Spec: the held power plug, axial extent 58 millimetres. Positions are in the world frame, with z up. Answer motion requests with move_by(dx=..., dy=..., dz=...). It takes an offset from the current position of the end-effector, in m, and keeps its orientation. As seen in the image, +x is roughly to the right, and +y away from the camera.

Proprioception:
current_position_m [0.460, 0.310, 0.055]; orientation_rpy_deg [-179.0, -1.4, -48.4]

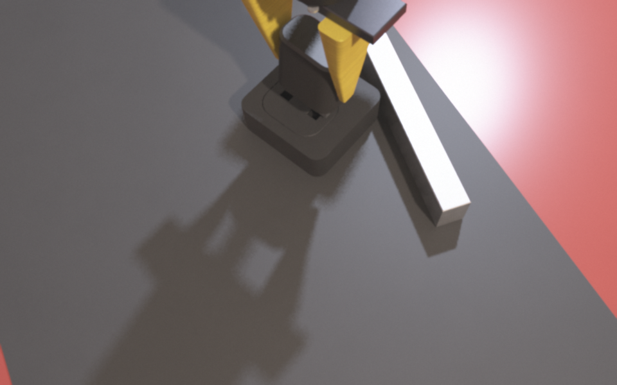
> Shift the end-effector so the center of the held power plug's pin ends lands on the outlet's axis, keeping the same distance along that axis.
move_by(dx=-0.006, dy=0.002, dz=0.000)
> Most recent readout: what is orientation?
[-179.0, -1.4, -48.4]
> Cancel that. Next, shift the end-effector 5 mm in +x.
move_by(dx=0.005, dy=0.000, dz=0.000)
